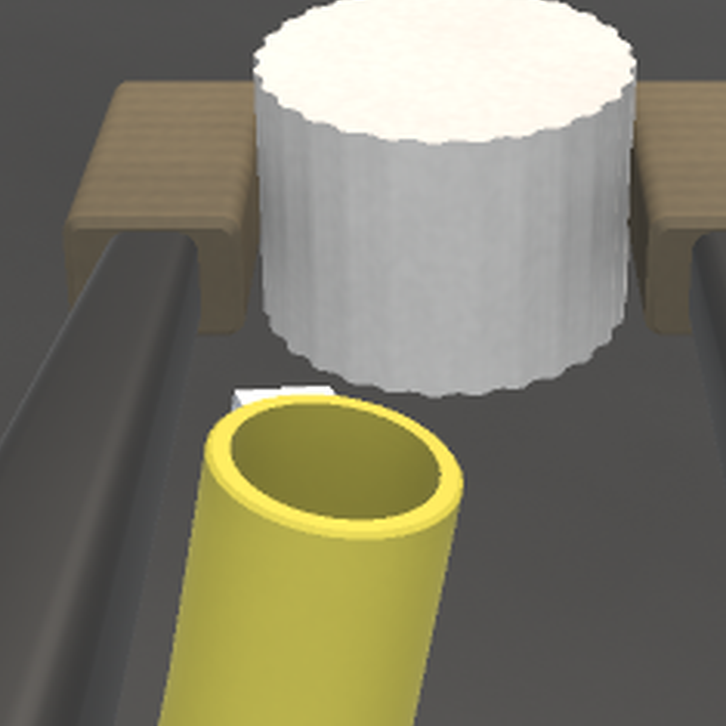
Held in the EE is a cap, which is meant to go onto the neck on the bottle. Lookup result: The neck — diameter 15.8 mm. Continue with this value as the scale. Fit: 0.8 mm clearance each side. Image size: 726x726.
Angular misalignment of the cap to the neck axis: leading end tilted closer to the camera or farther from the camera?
Farther

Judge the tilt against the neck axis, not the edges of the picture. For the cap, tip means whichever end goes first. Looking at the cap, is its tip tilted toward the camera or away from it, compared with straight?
away

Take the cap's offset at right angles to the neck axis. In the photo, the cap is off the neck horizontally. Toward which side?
The right side

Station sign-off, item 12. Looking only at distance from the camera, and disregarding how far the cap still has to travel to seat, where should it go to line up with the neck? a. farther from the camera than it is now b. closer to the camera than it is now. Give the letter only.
b

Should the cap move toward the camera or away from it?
toward

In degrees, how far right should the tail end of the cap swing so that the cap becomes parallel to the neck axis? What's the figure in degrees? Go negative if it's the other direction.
+10
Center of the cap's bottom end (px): x=444, y=293
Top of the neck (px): x=336, y=458
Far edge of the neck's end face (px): x=350, y=395
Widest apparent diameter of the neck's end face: 260 px
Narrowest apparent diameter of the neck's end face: 137 px
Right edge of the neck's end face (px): x=463, y=483
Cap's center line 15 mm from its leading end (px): x=444, y=73
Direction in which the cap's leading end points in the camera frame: [0.00, 0.92, 0.40]
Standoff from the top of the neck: 9.3 mm
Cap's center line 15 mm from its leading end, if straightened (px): x=490, y=69
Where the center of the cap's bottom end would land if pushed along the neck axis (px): x=418, y=423
